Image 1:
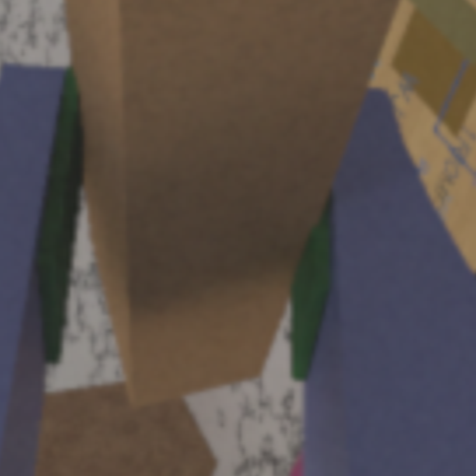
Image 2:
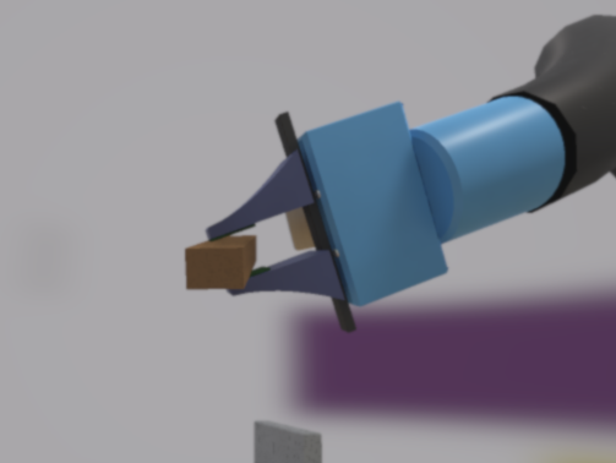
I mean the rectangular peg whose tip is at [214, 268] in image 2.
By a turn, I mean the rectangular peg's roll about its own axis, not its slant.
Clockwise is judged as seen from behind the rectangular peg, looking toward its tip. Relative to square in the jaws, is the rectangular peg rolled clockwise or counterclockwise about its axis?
counterclockwise

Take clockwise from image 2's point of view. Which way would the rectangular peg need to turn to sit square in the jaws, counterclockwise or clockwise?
counterclockwise

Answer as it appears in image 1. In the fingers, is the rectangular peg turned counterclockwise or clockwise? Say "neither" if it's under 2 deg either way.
counterclockwise

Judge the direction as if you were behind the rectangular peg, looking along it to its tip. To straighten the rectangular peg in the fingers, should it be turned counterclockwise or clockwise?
clockwise
